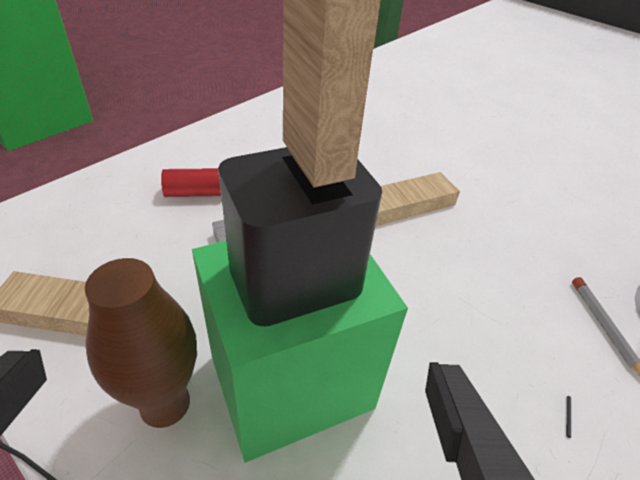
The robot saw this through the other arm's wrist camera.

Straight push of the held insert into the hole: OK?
Yes. It's lined up and straight, so slide it straight in.
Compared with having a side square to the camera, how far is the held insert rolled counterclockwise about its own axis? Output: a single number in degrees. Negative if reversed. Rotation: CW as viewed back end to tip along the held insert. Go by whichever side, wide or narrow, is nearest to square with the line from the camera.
26
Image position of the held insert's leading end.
(317, 158)
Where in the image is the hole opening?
(315, 175)
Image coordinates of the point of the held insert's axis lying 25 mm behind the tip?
(321, 102)
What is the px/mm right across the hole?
2.4
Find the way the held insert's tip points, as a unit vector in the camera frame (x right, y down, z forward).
[-0.06, 0.72, 0.70]
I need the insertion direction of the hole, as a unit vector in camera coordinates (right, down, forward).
[-0.06, 0.72, 0.70]
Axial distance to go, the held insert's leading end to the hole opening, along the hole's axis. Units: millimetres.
8.4 mm
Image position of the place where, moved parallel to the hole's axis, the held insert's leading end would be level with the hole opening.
(315, 175)
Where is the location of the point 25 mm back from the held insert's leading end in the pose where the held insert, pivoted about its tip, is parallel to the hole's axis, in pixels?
(321, 102)
